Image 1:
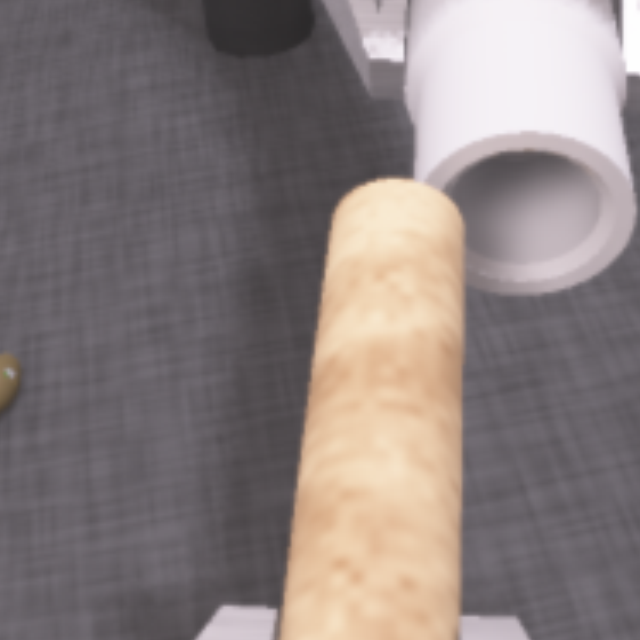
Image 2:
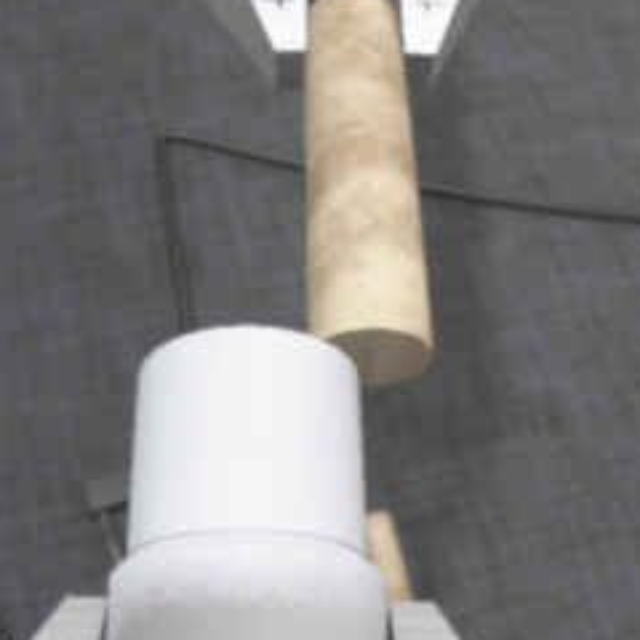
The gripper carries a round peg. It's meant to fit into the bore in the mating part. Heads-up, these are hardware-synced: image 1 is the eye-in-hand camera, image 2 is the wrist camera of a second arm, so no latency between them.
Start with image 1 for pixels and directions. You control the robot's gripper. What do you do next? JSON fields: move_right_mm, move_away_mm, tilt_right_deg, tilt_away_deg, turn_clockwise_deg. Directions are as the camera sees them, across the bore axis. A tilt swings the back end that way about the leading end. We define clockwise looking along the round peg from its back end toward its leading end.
{"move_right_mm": 12.4, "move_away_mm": 1.0, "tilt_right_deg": 1, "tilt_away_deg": 2, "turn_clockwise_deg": 0}
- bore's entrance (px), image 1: [524, 218]
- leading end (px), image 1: [398, 230]
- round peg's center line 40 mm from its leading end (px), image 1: [372, 603]
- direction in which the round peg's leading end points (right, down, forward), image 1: [0.02, -0.75, 0.66]
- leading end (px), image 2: [370, 358]
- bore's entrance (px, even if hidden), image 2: [248, 384]
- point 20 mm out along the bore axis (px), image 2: [251, 228]
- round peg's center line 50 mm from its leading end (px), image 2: [351, 33]
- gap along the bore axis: 3 mm
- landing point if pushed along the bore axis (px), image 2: [371, 381]
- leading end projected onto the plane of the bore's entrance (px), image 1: [398, 212]
